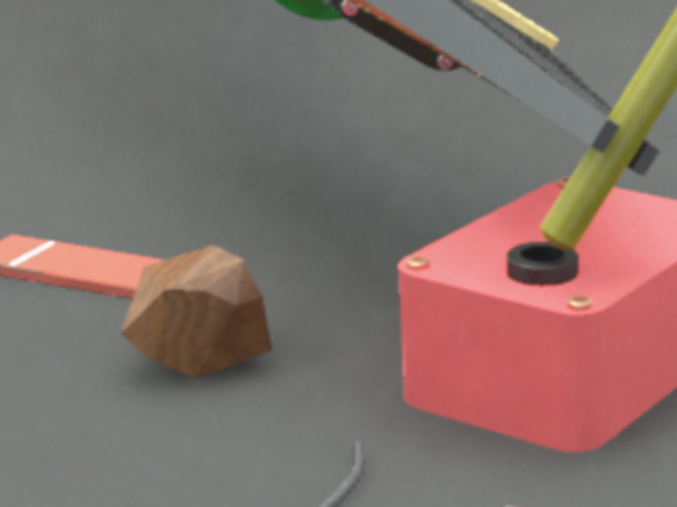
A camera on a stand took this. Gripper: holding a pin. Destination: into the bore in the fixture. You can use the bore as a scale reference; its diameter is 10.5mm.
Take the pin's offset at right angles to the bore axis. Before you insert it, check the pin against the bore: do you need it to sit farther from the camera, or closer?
Farther

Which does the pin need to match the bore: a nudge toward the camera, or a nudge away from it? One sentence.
It needs a nudge away from the camera.

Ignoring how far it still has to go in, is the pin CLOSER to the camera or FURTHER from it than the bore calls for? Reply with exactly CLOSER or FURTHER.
CLOSER

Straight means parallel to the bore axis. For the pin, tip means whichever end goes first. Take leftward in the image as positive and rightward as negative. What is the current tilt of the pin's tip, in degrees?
32°

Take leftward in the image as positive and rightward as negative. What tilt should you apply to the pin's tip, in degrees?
-32°

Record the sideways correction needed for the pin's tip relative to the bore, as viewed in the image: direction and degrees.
Right, 32°

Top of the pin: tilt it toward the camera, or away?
Toward

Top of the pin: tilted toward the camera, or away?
Away

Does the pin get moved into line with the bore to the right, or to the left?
left

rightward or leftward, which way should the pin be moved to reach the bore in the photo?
leftward

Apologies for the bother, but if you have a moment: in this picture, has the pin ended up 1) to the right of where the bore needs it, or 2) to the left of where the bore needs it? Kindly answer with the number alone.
1
